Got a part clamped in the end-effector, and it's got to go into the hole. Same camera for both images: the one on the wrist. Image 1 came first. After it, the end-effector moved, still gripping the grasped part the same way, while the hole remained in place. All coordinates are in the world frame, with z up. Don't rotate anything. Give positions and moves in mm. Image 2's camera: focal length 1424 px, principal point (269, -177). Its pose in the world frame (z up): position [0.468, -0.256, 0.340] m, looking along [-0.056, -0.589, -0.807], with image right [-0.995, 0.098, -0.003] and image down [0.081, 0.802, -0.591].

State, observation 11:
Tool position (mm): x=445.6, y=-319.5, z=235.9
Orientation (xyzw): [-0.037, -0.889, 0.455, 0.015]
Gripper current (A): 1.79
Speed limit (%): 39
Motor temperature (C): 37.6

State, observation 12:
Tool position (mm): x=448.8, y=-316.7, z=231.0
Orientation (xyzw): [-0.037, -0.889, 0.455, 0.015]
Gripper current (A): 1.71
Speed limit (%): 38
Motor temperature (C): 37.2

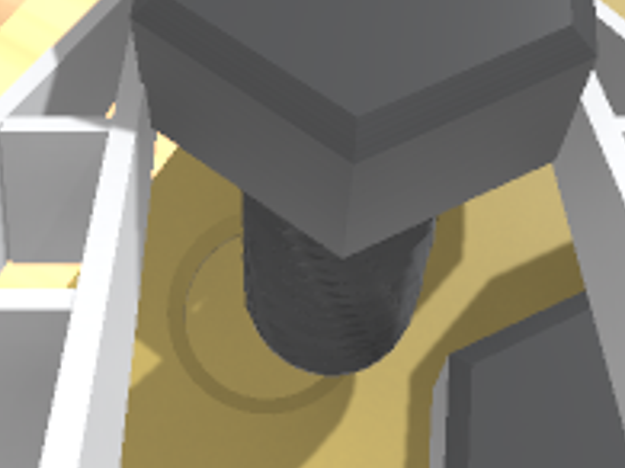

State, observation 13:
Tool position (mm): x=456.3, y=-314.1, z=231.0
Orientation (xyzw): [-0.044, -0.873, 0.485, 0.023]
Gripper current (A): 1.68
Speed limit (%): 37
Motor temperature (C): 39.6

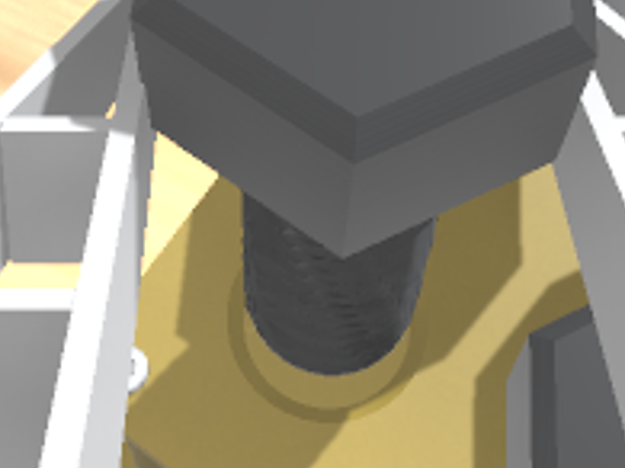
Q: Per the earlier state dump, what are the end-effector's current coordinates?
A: x=456.3, y=-314.1, z=231.0

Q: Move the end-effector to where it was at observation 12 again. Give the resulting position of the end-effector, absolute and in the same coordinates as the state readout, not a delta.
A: x=448.8, y=-316.7, z=231.0

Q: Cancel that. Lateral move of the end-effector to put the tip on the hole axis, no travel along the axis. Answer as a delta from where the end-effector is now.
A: x=0.0, y=0.0, z=0.0
